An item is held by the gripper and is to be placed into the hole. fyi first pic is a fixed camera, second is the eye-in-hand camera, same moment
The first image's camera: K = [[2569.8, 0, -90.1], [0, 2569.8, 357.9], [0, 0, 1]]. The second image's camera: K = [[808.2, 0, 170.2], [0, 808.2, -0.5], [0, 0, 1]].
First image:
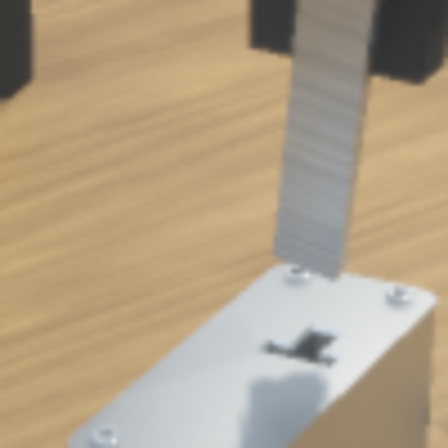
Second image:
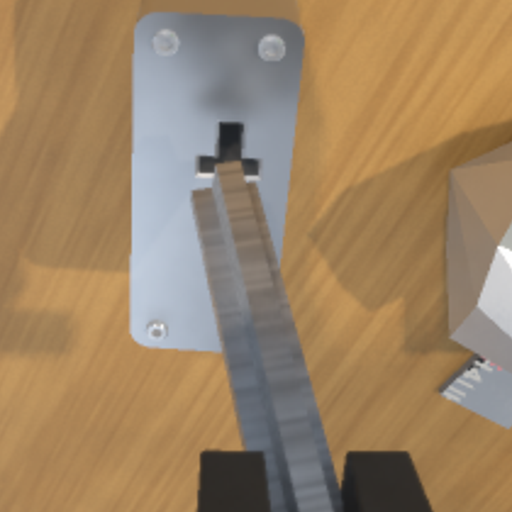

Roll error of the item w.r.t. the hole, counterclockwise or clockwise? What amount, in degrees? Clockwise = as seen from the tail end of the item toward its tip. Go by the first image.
1 degree counterclockwise
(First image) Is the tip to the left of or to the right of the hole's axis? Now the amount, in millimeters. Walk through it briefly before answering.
Tip at (318, 245), hole at (310, 343)
Gap along the axis ≈ 14.7 mm
Pushed straight in, it lands at (315, 330)
Its miss has a component of 4.6 px right
Scale that way ≈ 6.44 px/mm
Offset = 4.6 / 6.44 = 0.7 mm
Final answer: 0.7 mm right
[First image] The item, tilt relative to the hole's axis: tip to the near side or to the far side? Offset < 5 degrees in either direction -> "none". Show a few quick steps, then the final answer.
If it were straight, the item would be seen about 67° from end-on
It's seen about 39° from end-on
Its tail end leans 67 - 39 = 28° to the near side, so its tip points to the far side
Final answer: Far side
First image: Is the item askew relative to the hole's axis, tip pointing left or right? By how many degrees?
3 degrees left
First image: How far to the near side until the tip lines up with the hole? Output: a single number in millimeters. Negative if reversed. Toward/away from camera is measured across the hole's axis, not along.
+4.7
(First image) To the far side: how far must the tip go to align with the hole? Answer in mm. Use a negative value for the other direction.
-4.7
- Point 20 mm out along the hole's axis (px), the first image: (314, 225)
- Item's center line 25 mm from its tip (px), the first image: (332, 139)
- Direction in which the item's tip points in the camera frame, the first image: [0.05, 0.59, 0.80]
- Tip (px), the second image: (224, 179)
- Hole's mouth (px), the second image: (230, 151)
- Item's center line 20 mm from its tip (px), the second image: (254, 300)
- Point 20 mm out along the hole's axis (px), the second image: (231, 224)
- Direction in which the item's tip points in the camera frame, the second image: [-0.17, -0.74, 0.65]
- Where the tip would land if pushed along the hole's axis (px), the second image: (224, 129)
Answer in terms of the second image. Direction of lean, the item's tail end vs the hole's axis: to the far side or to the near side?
Far side
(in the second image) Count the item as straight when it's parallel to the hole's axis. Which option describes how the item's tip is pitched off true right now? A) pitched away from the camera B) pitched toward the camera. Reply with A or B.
B
